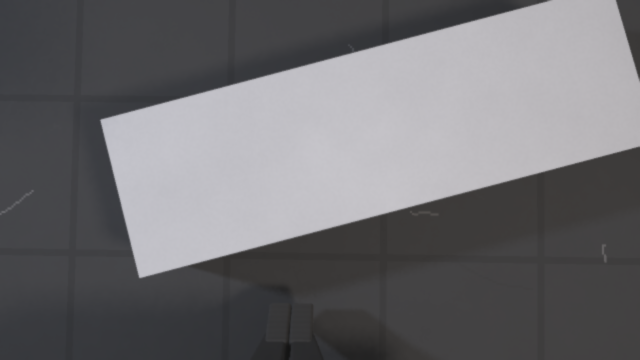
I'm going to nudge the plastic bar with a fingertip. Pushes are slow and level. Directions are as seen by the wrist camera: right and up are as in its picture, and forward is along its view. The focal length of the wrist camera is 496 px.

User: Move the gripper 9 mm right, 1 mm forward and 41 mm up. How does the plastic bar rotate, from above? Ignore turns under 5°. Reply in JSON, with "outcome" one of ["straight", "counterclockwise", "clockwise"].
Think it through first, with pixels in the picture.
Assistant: The push goes from (292, 312) to (324, 171).
In the picture, it goes mostly up.
The center of mass is at (371, 137).
The push's line passes left of the center of mass.
Pushing up, left of the center of mass, turns it clockwise.
Answer: {"outcome": "clockwise"}
